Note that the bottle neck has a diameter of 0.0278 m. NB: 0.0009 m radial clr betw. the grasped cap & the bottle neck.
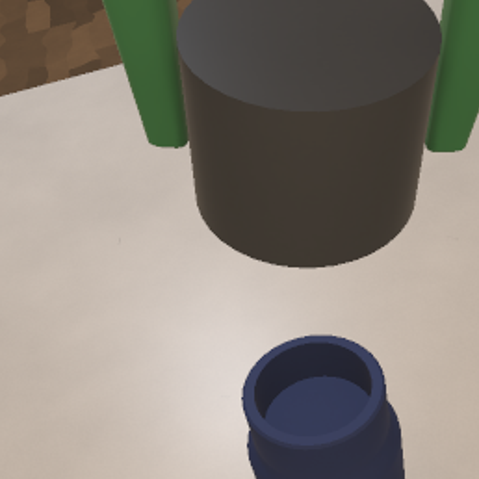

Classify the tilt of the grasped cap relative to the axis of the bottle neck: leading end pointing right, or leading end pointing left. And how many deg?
8.2° left
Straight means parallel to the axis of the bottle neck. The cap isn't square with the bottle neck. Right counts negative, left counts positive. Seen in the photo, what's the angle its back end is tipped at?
-8.2°
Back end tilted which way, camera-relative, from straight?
Toward the camera.
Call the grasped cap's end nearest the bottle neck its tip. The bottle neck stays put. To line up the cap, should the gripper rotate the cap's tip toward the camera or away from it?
Rotate the tip 5.2° toward the camera.
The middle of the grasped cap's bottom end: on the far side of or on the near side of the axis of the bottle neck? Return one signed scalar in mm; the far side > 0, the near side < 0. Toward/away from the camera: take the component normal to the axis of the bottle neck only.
+2.2
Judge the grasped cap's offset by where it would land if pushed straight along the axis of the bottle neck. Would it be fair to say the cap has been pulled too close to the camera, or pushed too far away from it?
pushed
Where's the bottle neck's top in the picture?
(312, 387)
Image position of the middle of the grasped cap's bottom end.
(305, 188)
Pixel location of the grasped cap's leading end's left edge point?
(195, 198)
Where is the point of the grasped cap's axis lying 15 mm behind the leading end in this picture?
(307, 105)
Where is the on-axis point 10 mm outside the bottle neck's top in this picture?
(305, 353)
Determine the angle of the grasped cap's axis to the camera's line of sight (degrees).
48.2
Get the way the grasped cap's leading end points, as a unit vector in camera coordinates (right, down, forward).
[0.00, 0.60, 0.80]
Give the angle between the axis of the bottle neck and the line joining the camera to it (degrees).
38.9
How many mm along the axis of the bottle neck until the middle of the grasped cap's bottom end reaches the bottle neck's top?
44.8 mm
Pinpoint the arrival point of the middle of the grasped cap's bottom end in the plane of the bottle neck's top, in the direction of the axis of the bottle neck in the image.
(337, 373)
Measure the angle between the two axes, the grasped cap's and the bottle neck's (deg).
9.7
